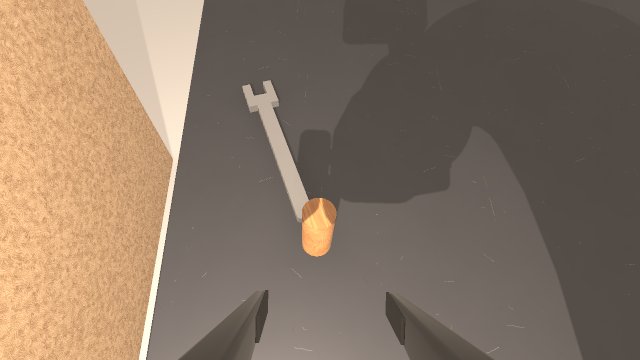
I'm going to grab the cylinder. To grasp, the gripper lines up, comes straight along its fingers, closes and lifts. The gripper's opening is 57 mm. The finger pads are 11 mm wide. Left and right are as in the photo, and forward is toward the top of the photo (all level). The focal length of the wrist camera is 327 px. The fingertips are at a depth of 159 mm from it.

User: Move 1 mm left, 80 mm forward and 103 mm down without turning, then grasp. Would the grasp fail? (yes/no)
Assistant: yes

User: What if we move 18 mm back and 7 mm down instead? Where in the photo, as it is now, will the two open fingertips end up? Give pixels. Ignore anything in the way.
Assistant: [266, 343] and [386, 344]

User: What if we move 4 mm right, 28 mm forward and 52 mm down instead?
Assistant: [285, 275] and [370, 276]
